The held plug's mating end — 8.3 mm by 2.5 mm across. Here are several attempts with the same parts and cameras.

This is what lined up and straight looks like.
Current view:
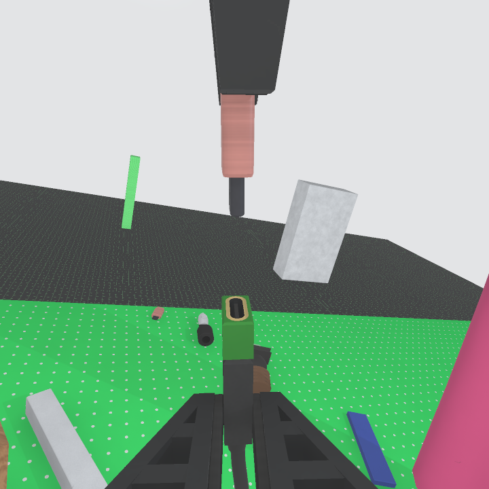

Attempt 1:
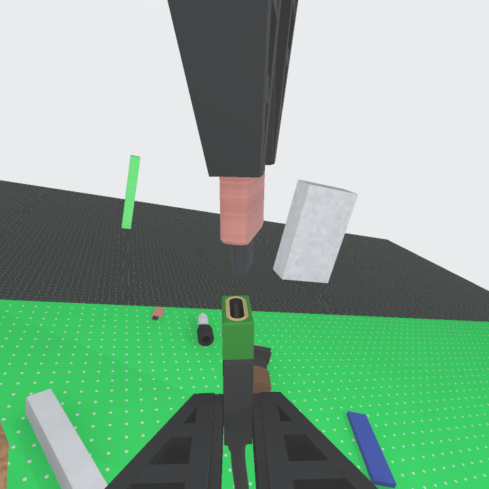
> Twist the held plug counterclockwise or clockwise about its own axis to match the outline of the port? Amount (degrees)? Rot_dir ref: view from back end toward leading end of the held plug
counterclockwise, 20 degrees
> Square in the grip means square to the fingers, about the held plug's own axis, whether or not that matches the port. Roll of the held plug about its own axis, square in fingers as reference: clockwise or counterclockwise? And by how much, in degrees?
clockwise, 6 degrees
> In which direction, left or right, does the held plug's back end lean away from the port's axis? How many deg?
0 degrees
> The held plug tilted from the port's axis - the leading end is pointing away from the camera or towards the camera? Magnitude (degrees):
away, 2 degrees
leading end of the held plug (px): (243, 267)
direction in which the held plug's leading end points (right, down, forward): [-0.01, 0.94, 0.35]

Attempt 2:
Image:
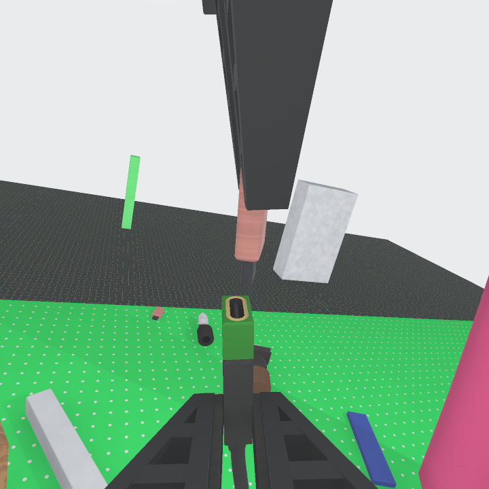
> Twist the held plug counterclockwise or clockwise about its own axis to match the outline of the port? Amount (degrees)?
counterclockwise, 13 degrees
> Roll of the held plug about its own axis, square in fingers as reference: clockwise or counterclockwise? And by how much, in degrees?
clockwise, 13 degrees
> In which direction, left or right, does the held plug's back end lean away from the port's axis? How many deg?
right, 4 degrees
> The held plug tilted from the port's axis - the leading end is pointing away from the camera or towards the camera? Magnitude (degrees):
away, 1 degree
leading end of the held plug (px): (247, 279)
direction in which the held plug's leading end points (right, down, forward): [-0.07, 0.94, 0.33]

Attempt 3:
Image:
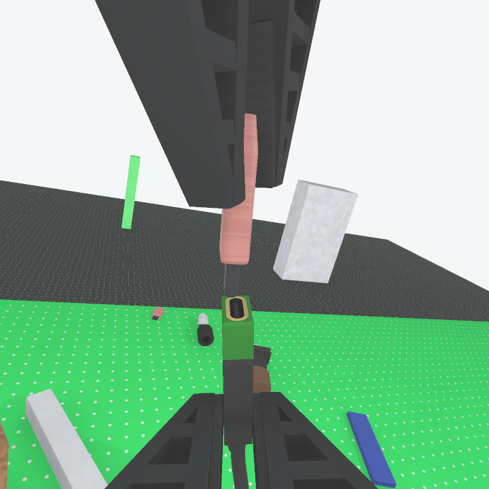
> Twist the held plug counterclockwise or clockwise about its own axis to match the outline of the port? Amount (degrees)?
0 degrees
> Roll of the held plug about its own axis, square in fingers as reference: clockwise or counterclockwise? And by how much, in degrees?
counterclockwise, 29 degrees
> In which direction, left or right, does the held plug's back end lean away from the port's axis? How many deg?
right, 5 degrees
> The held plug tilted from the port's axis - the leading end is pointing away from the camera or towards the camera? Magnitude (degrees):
towards, 8 degrees
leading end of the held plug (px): (230, 290)
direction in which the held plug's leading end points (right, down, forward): [-0.08, 0.98, 0.18]

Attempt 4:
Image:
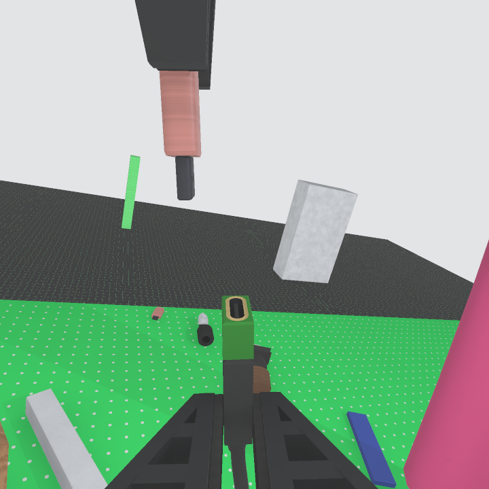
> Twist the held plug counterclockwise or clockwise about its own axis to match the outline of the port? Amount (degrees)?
0 degrees
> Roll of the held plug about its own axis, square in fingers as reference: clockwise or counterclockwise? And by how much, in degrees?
0 degrees
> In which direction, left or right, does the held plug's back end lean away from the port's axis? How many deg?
0 degrees
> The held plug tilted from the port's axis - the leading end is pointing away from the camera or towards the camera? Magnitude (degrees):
towards, 5 degrees
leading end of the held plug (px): (186, 198)
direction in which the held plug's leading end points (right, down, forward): [0.01, 0.97, 0.23]

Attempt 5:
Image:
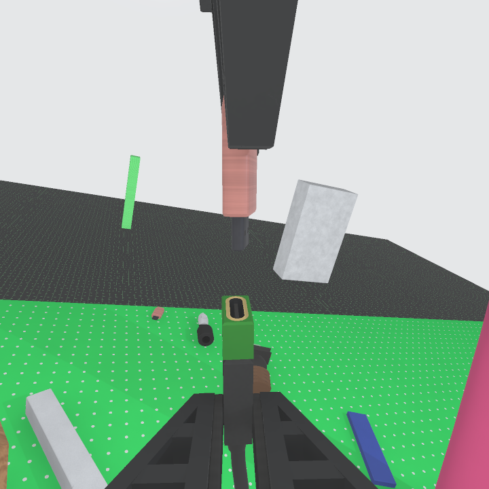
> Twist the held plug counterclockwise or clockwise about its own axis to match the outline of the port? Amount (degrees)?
counterclockwise, 13 degrees
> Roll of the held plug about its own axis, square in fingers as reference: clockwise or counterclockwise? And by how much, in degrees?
clockwise, 13 degrees
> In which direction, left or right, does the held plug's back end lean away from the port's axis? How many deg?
0 degrees
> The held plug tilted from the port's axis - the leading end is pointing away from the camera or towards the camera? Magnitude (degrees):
towards, 7 degrees
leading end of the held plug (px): (240, 247)
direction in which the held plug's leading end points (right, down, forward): [-0.01, 0.98, 0.20]

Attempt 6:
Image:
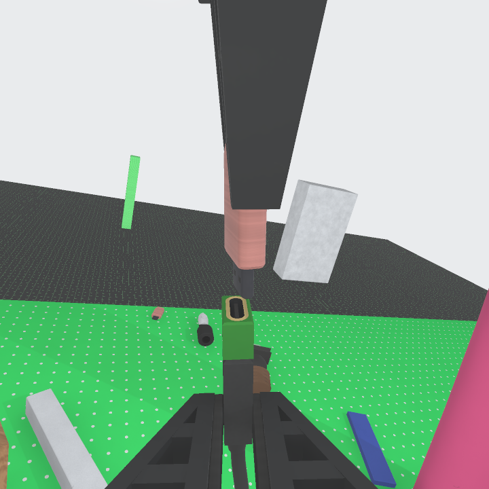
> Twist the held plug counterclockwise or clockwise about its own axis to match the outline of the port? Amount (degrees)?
clockwise, 11 degrees
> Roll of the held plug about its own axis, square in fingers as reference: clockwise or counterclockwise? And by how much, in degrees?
counterclockwise, 11 degrees
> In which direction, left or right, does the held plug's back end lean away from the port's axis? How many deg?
0 degrees
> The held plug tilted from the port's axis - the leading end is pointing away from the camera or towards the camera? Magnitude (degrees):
towards, 1 degree
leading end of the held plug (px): (243, 290)
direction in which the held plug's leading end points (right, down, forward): [-0.01, 0.96, 0.29]

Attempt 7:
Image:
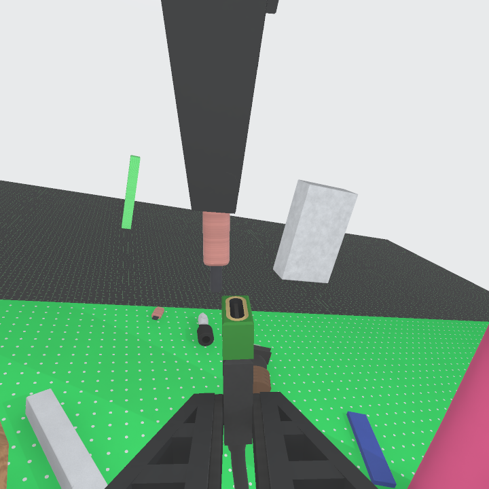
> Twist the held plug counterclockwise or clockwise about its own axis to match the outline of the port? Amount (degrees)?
clockwise, 2 degrees
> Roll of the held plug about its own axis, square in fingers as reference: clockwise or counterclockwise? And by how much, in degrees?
counterclockwise, 6 degrees
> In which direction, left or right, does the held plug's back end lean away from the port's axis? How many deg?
right, 1 degree
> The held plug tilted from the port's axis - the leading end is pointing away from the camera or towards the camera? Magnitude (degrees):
0 degrees
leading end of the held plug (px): (215, 284)
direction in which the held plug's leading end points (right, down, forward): [-0.02, 0.95, 0.32]
